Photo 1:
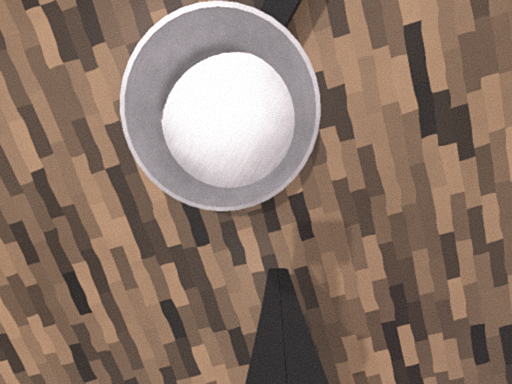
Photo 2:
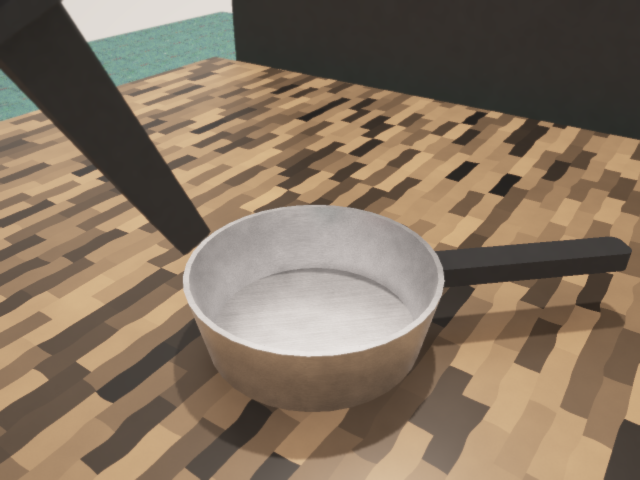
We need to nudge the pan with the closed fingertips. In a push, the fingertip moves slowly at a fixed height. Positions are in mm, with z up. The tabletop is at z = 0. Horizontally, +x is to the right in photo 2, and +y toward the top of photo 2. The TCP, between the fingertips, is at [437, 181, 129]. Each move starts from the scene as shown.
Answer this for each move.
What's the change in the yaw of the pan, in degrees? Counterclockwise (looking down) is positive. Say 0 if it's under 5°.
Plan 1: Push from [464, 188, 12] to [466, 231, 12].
-8
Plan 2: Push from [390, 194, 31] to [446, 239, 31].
0
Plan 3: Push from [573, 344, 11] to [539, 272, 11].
-16
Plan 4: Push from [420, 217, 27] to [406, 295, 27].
-17
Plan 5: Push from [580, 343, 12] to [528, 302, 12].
0
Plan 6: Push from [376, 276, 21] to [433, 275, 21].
0
